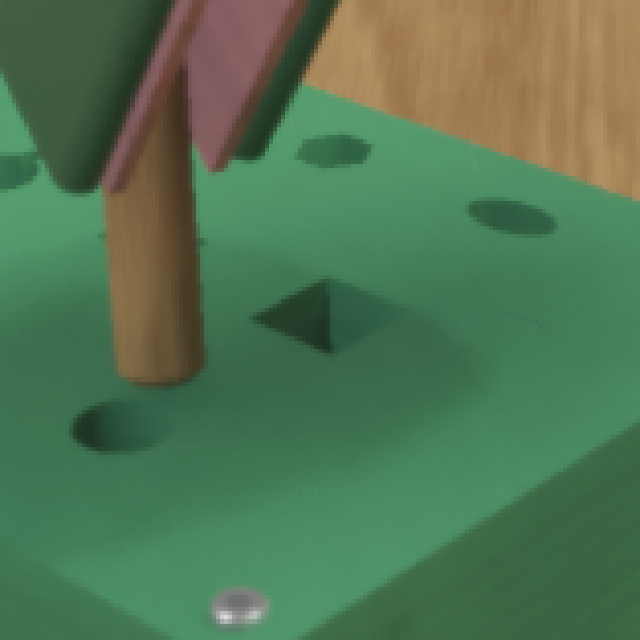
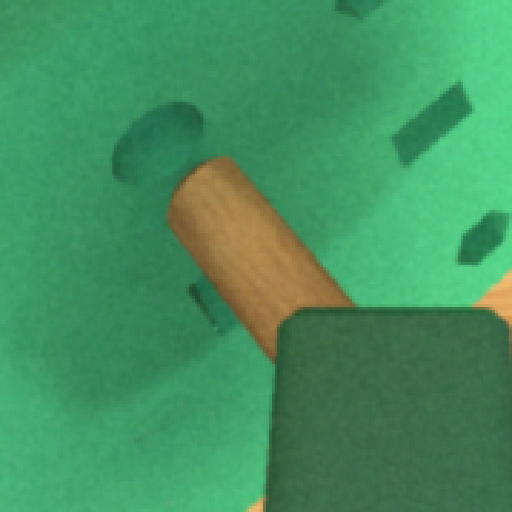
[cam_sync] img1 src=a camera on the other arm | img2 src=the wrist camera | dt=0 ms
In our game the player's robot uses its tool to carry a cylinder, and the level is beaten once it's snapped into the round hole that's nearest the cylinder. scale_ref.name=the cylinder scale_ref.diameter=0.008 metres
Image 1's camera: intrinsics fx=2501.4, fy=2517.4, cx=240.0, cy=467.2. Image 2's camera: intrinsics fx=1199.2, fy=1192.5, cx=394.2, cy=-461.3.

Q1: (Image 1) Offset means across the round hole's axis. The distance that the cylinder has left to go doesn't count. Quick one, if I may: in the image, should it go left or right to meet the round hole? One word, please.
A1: left

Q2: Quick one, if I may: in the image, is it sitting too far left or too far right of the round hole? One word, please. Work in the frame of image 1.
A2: right

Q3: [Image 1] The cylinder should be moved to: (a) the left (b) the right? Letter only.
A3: a

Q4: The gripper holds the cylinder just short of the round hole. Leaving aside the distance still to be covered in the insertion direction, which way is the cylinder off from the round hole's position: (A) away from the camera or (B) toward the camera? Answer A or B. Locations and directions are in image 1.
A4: A

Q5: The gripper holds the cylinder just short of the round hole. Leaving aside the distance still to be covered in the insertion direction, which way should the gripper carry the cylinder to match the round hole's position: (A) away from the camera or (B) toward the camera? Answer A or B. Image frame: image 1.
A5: B

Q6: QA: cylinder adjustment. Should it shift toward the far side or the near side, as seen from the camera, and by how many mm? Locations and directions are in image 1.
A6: Near side, 4.3 mm

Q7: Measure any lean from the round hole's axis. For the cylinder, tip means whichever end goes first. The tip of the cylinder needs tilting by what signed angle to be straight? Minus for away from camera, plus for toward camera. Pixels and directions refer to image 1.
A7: -10.9°
